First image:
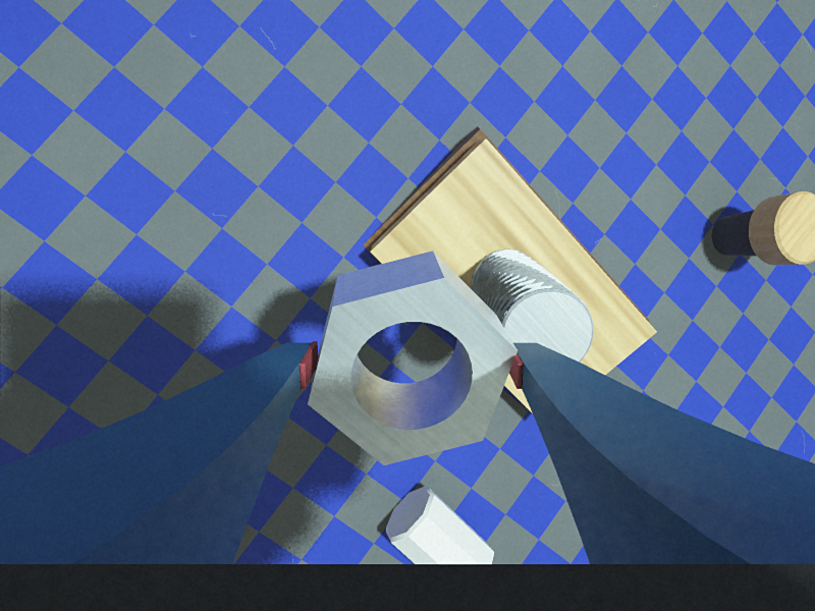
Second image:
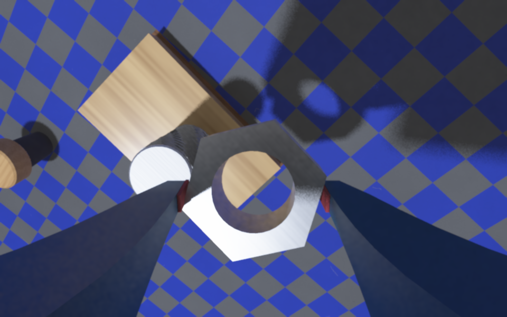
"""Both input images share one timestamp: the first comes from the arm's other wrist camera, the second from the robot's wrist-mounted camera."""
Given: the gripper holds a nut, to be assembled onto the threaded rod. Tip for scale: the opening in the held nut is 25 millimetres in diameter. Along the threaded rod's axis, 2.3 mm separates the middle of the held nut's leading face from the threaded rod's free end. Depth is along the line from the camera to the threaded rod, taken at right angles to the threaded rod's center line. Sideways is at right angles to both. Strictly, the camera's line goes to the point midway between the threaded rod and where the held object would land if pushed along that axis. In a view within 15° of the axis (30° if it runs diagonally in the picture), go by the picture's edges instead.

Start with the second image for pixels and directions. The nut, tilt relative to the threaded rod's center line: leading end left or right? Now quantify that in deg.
right, 5.0 degrees
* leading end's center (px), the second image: (257, 180)
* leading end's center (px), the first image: (405, 337)
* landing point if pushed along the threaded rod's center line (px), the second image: (257, 178)
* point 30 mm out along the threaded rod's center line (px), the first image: (587, 385)
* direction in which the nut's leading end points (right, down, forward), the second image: [0.07, -0.13, 0.99]
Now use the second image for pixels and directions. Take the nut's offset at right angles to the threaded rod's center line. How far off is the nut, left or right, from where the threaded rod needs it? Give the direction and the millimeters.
30.9 mm right
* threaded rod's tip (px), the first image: (547, 335)
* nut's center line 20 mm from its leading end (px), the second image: (252, 192)
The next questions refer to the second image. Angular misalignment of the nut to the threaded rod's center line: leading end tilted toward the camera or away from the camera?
away
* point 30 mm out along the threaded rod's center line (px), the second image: (131, 204)
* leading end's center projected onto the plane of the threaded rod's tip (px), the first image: (405, 334)
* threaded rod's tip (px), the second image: (160, 176)
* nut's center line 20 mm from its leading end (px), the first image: (412, 376)
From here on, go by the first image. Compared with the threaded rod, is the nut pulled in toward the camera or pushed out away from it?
Pulled in
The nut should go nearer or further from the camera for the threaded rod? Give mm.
Further, 14.2 mm.
